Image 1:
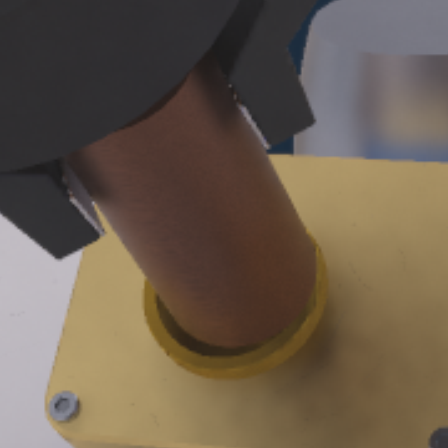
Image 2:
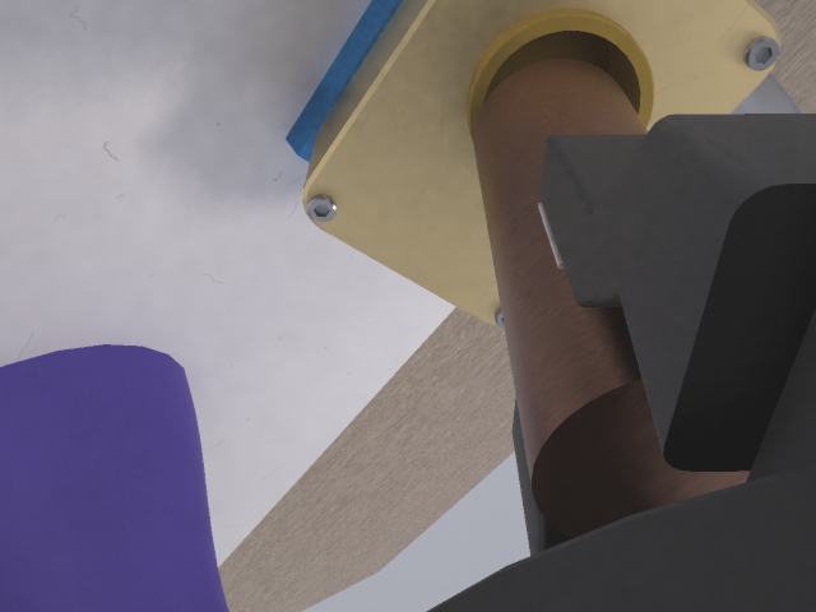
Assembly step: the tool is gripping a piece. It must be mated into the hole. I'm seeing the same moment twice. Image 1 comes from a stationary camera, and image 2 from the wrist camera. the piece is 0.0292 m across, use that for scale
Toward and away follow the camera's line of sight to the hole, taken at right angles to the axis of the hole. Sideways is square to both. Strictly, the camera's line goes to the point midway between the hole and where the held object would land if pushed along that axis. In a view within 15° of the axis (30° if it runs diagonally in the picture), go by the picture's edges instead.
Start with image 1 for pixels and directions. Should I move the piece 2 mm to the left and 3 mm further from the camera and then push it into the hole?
No. Tilt the piece's tail end 2° to the left, pivoting on its leading end. Then make that move, and push it straight in.

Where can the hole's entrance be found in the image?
(231, 283)

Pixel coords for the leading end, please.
(240, 274)

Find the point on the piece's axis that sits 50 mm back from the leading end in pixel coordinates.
(160, 141)

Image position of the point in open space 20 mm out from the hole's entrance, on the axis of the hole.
(197, 237)

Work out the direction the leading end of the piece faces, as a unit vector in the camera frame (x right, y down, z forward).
[0.23, 0.46, 0.86]

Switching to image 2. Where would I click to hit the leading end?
(551, 136)

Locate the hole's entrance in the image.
(560, 111)

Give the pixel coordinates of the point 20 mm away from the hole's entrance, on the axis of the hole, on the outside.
(582, 155)

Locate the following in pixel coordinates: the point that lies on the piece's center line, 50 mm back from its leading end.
(612, 302)

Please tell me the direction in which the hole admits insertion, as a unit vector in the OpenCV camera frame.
[-0.01, -0.59, 0.81]

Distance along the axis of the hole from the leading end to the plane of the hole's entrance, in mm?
5 mm

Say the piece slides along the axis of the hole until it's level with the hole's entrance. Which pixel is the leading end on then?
(547, 125)

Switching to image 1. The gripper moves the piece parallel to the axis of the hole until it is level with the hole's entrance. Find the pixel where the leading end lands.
(248, 286)
